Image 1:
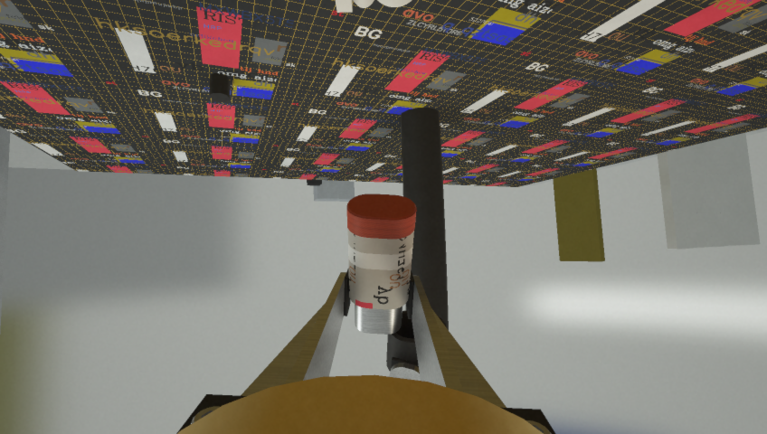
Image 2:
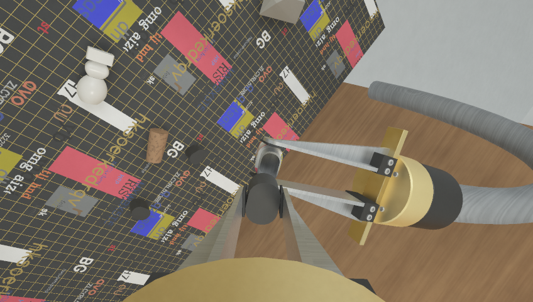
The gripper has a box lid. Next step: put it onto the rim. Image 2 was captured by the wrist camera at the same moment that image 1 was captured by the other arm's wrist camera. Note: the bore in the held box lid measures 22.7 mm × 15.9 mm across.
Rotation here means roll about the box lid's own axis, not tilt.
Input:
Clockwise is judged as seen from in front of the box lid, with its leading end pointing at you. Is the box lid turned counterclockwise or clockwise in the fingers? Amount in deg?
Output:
11° counterclockwise
